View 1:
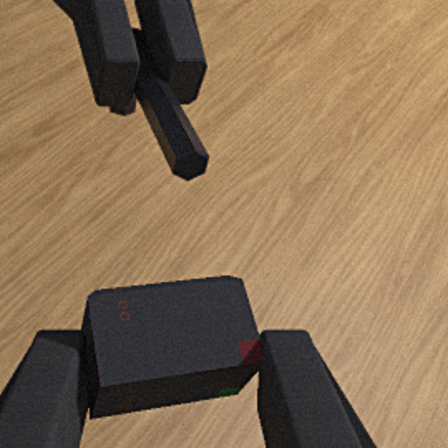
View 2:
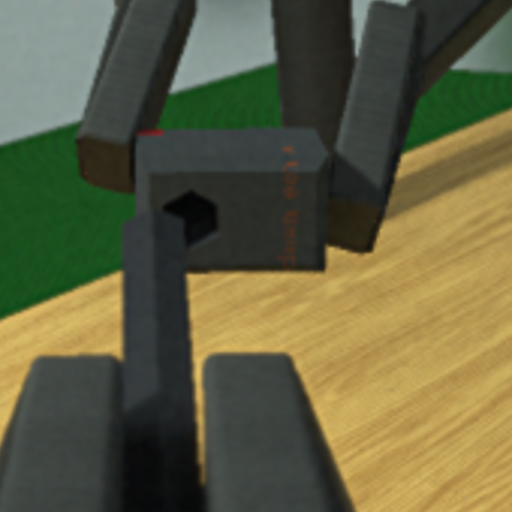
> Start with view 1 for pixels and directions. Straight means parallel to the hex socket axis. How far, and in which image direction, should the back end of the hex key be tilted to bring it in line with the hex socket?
7° to the right
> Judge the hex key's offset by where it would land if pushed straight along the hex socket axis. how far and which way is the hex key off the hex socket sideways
6.9 mm right
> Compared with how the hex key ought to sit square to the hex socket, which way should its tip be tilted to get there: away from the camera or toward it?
Away from the camera
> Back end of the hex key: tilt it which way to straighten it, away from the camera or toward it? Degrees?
Toward the camera, 16°
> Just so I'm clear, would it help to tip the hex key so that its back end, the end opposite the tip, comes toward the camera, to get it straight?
Yes
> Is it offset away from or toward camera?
Toward
